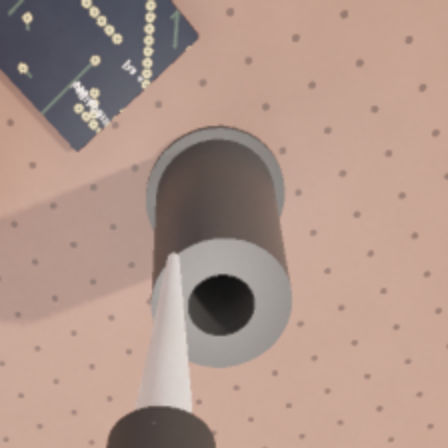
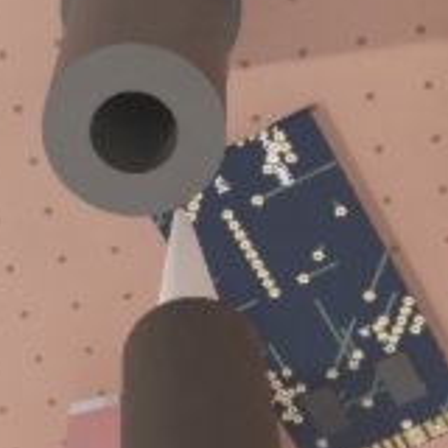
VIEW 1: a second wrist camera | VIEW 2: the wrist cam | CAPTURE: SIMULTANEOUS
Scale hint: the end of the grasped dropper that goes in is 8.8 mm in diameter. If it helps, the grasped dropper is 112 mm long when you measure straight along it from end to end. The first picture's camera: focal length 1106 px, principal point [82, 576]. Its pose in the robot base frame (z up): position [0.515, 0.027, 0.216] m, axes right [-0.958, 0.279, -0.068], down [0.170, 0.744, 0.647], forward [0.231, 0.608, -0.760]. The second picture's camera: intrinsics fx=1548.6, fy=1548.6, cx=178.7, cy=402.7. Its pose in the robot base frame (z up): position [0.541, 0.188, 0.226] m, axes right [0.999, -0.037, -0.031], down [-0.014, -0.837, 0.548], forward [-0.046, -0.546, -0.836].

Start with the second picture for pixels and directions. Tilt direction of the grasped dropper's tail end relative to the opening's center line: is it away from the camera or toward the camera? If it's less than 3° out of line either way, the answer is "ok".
toward
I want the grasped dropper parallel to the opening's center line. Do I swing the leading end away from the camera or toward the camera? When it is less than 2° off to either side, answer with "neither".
toward
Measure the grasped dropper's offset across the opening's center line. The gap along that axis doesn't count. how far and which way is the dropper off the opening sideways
6.9 mm right
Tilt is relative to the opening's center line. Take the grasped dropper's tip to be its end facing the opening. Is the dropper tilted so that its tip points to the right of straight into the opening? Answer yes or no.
no
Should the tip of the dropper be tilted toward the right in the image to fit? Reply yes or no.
yes
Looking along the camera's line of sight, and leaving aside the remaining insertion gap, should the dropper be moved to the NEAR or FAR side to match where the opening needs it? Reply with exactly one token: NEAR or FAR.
NEAR
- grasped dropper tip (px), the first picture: [173, 258]
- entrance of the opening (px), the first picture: [221, 305]
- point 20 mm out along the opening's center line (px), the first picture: [224, 366]
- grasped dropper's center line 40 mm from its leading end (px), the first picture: [162, 421]
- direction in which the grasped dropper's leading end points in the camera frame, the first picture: [0.09, -0.74, 0.66]
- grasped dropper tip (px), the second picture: [181, 215]
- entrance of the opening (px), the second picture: [133, 133]
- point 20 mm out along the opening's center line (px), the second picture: [124, 203]
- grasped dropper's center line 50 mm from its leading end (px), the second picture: [194, 382]
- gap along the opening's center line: 1.5 mm
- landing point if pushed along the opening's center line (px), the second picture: [181, 210]
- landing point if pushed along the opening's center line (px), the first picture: [173, 254]
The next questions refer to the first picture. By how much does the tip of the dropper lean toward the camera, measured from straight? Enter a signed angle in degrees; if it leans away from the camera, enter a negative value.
8°
